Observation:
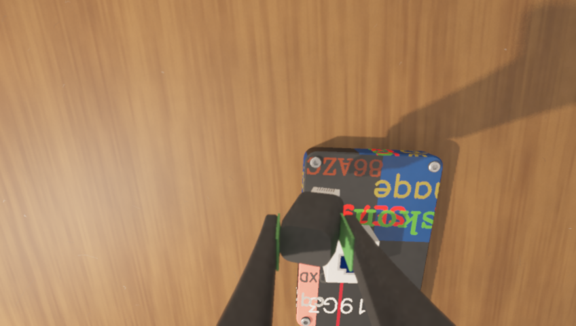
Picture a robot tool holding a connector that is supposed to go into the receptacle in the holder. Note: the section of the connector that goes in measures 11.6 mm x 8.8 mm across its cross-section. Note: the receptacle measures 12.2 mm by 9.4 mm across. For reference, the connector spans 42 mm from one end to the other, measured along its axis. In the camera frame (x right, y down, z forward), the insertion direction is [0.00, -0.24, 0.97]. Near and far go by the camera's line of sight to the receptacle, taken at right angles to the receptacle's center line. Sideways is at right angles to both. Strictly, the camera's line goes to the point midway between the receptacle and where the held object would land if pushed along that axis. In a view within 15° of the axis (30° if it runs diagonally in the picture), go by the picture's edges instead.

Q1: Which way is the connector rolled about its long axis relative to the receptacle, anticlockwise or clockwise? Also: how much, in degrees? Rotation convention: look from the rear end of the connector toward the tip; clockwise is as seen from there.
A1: 2.1° anticlockwise

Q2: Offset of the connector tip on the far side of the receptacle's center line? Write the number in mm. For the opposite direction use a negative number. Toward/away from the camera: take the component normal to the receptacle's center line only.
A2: -38.4

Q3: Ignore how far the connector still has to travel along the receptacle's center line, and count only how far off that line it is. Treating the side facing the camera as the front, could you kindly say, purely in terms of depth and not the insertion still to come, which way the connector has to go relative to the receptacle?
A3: Toward the back

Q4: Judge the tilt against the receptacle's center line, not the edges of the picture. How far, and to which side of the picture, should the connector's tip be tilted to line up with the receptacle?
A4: 17.0° to the left

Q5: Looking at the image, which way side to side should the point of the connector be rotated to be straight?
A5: Left
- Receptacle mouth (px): [352, 262]
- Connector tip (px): [326, 194]
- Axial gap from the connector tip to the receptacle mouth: 1.9 mm
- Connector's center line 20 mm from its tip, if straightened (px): [333, 213]
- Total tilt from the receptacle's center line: 17.4°
